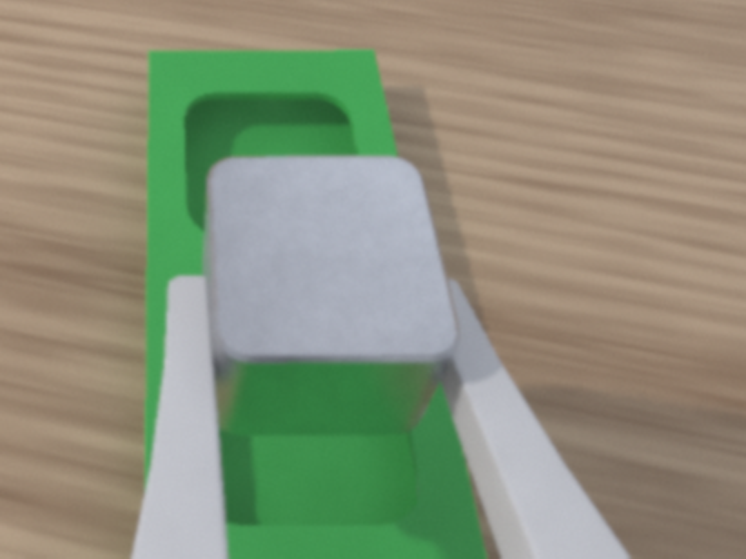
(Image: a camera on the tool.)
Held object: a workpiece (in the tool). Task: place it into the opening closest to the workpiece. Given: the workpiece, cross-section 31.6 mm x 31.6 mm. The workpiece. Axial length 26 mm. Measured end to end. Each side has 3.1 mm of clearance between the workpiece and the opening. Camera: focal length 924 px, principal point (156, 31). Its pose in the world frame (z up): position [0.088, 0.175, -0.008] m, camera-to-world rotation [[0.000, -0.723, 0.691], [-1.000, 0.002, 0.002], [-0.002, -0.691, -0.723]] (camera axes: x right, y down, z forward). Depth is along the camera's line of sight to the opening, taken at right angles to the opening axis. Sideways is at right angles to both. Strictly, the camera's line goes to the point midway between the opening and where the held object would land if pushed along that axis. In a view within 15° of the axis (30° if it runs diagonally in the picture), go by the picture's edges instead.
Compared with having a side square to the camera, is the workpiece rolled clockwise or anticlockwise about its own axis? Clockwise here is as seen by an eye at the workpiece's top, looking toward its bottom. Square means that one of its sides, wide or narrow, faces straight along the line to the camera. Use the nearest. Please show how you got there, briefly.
Across its bottom, its midline runs from (209, 333) to (402, 332)
Square to the camera, that would run from (212, 305) to (403, 362)
So it's rolled about 19° anticlockwise
Answer: anticlockwise

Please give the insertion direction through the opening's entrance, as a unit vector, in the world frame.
[0.00, 0.00, -1.00]

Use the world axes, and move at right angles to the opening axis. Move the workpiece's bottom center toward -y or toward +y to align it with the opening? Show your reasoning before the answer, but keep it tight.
Move to the right ≈ 2.0 mm, along [-0.34, -0.94, 0.00]
Move further from the camera ≈ -0.5 mm, along [0.94, -0.34, 0.00]
y: 2.0 × -0.94 + -0.5 × -0.34 = -1.7 mm
Answer: -y

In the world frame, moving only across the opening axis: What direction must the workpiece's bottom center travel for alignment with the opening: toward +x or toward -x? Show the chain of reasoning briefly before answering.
Move to the right ≈ 2.0 mm, along [-0.34, -0.94, 0.00]
Move further from the camera ≈ -0.5 mm, along [0.94, -0.34, 0.00]
x: 2.0 × -0.34 + -0.5 × 0.94 = -1.2 mm
Answer: -x

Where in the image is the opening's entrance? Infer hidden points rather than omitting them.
(298, 408)

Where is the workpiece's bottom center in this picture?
(305, 333)

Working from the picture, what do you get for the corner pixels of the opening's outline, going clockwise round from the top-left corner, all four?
(188, 308), (387, 308), (427, 525), (194, 525)

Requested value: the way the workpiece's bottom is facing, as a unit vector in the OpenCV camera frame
[0.01, 0.69, 0.72]

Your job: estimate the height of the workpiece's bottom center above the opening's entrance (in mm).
26.6 mm

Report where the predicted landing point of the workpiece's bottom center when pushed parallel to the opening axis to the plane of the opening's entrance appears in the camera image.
(288, 401)
